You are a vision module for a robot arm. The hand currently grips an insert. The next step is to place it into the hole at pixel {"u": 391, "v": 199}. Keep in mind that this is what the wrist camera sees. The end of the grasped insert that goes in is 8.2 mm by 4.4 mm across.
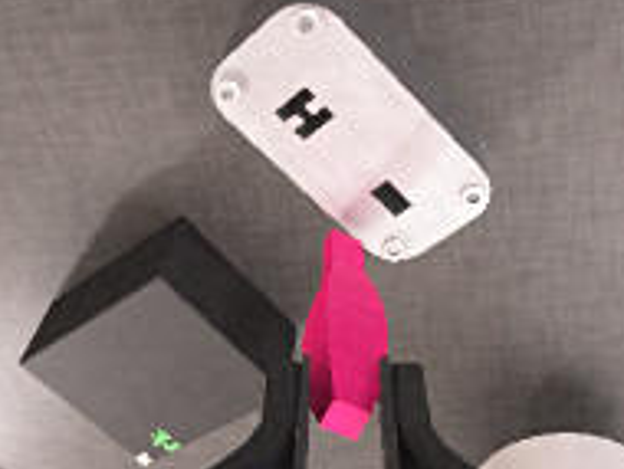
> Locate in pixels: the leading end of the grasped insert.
(343,242)
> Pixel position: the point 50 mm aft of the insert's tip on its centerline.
(344,357)
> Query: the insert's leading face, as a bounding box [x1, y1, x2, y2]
[324, 228, 361, 255]
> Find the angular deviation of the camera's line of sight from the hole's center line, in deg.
33°
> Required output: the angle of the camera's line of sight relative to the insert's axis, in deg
25°
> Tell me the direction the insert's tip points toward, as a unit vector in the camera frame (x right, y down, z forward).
[0.04, -0.39, 0.92]
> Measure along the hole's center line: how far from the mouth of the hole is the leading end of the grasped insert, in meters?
0.0029 m
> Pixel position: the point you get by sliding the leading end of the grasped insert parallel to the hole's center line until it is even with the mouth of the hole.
(344,235)
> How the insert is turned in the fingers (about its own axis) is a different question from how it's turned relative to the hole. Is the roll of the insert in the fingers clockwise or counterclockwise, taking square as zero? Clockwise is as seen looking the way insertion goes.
clockwise
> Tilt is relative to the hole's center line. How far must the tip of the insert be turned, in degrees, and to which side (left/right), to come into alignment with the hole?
4 degrees, right
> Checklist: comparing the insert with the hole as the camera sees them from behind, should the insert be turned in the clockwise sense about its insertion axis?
Yes
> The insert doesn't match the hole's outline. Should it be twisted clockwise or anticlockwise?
clockwise
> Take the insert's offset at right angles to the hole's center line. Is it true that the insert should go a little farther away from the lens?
No
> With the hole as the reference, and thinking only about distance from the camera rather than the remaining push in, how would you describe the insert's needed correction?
Closer to the camera
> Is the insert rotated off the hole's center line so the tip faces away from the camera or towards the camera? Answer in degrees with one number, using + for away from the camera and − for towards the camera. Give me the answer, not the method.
11
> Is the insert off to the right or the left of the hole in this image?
The left
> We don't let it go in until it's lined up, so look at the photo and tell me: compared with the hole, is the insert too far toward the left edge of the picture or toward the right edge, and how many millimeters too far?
Toward the left edge, 10.5 mm
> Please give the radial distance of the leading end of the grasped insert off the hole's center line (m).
0.0155 m
